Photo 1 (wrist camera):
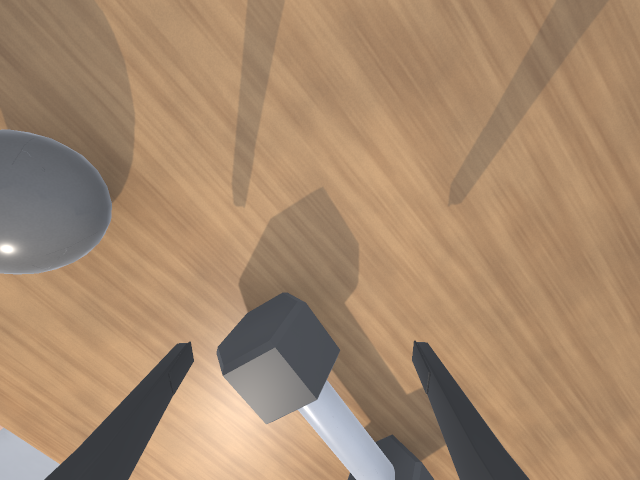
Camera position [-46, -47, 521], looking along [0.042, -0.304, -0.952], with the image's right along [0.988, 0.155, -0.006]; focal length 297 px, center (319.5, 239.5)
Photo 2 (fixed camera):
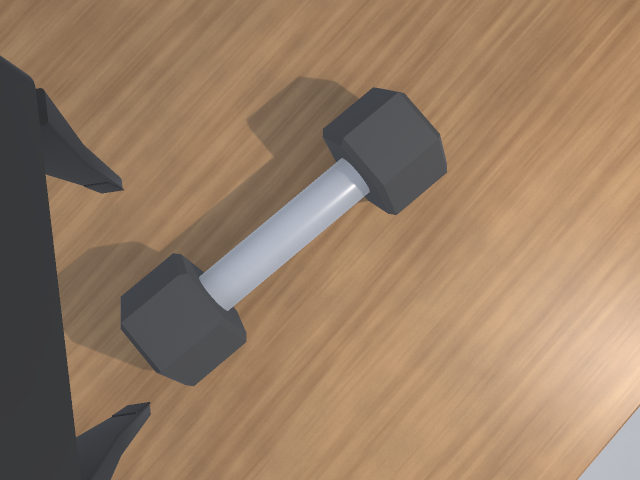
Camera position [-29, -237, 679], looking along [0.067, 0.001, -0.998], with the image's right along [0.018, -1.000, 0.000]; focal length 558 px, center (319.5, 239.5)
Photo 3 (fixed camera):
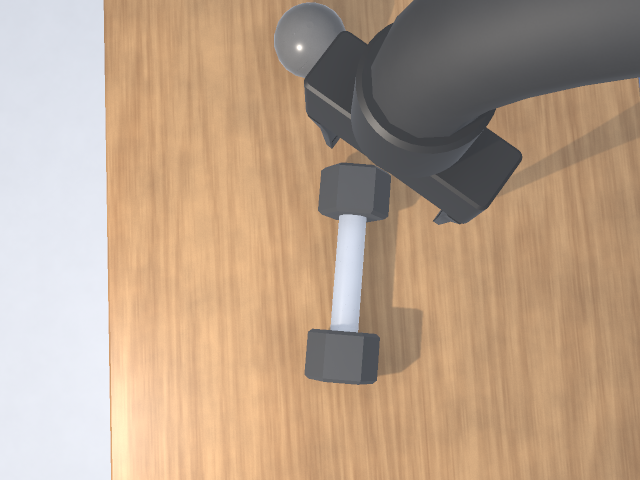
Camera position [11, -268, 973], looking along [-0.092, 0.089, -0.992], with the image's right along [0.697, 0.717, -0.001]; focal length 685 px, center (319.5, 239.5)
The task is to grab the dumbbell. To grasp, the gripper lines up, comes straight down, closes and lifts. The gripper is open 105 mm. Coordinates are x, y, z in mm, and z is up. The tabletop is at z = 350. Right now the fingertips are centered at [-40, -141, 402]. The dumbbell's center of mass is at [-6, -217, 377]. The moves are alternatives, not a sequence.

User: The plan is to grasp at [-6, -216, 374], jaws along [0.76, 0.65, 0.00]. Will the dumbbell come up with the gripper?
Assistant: Yes

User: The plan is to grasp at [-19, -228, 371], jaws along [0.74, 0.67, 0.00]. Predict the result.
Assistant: It's held firmly, and lifts cleanly.

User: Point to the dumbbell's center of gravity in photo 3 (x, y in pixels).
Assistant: [348, 273]

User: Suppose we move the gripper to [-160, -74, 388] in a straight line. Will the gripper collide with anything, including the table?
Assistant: Yes.

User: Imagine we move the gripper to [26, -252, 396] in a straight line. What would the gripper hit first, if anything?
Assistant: Nothing

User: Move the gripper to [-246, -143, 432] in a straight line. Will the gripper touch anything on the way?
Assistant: No

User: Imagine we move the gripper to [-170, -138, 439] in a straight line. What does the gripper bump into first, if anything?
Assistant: Nothing
